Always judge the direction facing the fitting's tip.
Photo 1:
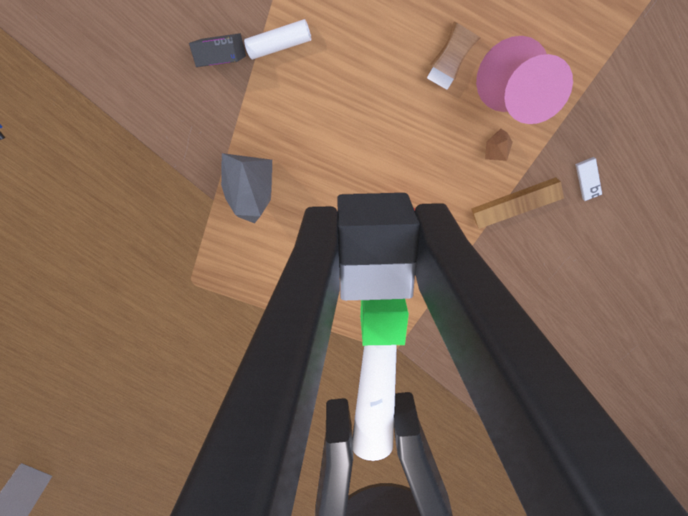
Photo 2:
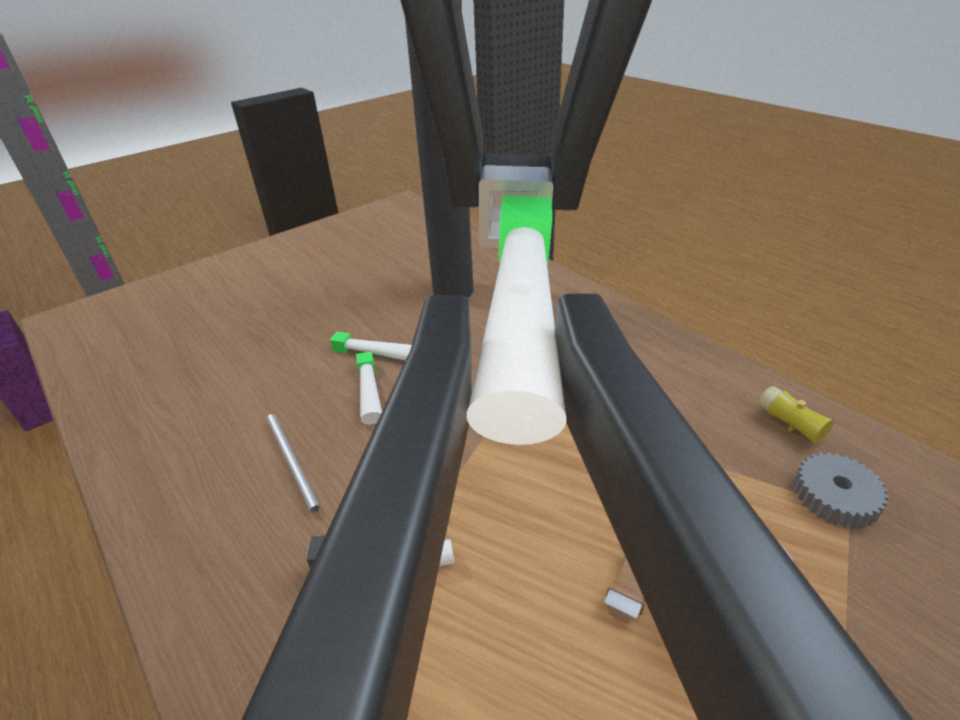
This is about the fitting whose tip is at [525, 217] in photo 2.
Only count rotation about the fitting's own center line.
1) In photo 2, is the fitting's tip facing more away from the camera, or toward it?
Away
